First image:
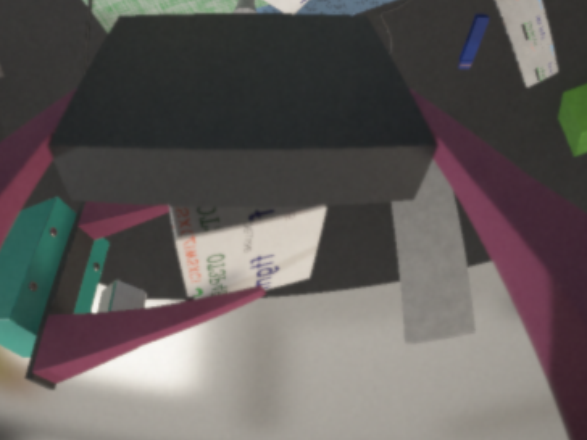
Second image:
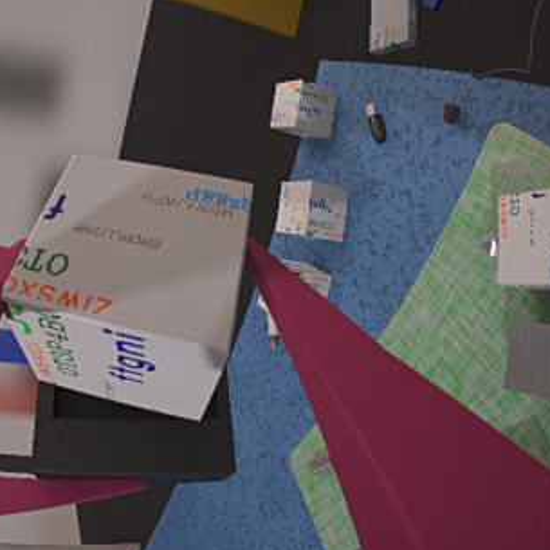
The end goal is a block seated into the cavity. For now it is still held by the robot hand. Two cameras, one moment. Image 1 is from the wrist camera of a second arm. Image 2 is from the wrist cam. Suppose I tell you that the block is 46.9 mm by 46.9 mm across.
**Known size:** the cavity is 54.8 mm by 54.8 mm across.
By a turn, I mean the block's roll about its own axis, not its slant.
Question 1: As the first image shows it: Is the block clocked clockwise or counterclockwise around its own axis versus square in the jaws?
Counterclockwise
